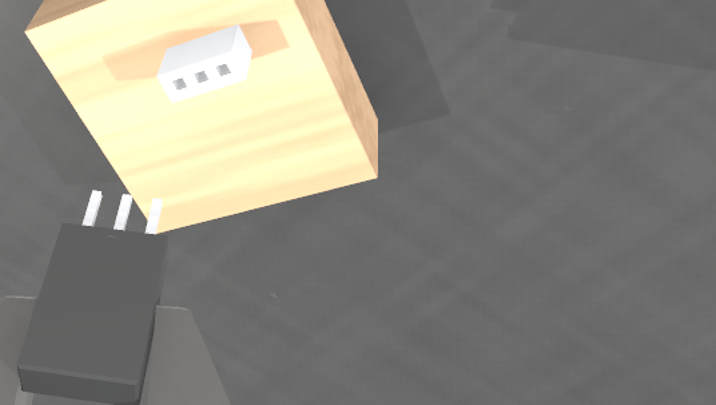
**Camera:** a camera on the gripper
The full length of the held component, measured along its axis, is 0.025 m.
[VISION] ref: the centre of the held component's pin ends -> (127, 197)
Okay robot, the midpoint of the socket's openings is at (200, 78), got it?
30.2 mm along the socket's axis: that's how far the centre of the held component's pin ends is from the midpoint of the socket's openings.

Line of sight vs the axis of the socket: 35°
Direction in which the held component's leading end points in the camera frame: [0.14, -0.65, 0.74]
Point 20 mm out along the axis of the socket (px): (175, 166)
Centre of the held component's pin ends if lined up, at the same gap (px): (158, 222)
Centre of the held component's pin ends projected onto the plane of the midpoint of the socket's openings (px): (175, 56)
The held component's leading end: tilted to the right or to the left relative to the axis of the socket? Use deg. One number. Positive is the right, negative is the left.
-3
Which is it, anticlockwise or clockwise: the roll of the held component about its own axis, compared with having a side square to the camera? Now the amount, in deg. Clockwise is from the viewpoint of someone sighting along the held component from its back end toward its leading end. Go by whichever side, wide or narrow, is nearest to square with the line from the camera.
11° anticlockwise
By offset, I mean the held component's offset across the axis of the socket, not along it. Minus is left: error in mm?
-4 mm
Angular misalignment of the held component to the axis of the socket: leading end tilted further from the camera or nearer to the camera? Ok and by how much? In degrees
4° nearer
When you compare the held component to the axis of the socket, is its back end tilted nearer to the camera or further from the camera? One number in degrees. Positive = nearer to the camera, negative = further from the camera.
-4
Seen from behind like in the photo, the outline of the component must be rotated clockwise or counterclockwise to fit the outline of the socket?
counterclockwise
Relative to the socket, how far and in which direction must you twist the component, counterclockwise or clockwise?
Twist it 29° counterclockwise.
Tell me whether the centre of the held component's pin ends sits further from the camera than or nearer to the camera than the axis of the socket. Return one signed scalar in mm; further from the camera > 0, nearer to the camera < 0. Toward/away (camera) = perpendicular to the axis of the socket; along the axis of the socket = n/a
-2
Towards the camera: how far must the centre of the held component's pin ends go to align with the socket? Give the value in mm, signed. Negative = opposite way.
-2
